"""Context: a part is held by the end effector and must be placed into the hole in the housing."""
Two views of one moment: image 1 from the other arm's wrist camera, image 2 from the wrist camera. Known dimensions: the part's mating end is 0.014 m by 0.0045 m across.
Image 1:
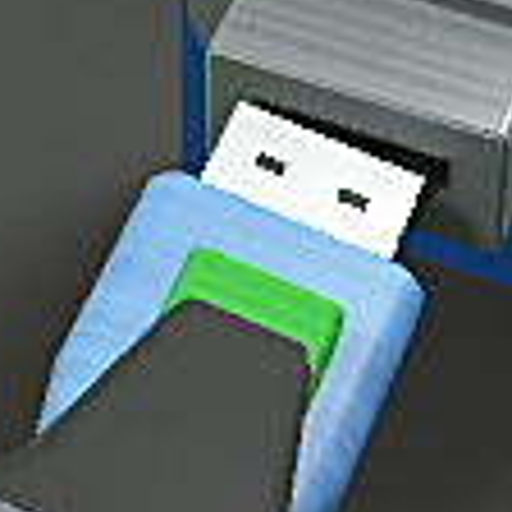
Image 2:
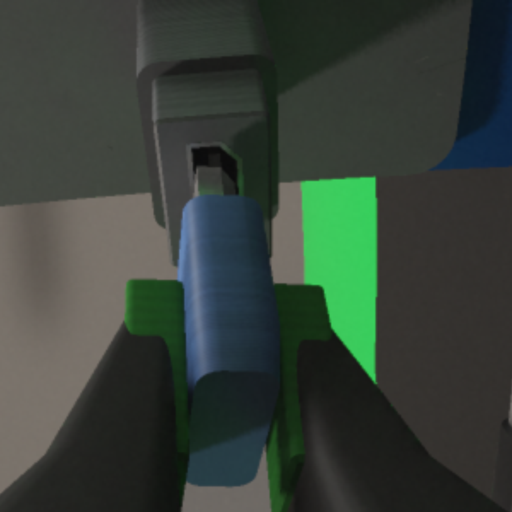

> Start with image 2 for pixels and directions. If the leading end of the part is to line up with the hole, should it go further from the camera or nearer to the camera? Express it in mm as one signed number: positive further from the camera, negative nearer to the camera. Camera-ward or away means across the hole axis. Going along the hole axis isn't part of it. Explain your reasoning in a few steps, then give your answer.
Image 2: tip at [210, 213], hole at [217, 196]
Image 1: tip at [327, 156], hole at [351, 153]
Let g be the gap along the axis, d the offset away from image 2's camera, and s the offset to the right in image 2
s ≈ -0.9 mm
In image 2 it looks 2.0 mm out along the axis: 0.62 g + 0.79 d + 0.01 s = 2.0
In image 1 it looks -1.5 mm across the axis (right is positive): -0.97 d + 0.26 s = -1.5
Solving: g = 1.6 mm, d = 1.3 mm
=> -1.3
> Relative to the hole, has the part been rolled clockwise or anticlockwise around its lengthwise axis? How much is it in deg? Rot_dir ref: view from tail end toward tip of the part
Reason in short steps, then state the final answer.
Across its tip, its midline runs from [192, 213] to [229, 214]
Matched to the hole, that would run from [192, 215] to [229, 212]
So it's rolled about 8° clockwise
=> Clockwise, 8°
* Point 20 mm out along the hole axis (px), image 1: [251, 368]
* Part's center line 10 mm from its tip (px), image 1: [277, 261]
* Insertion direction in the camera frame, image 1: [0.41, -0.63, 0.66]
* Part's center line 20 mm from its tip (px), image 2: [221, 339]
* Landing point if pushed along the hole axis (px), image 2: [210, 205]
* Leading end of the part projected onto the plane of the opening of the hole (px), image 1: [335, 140]
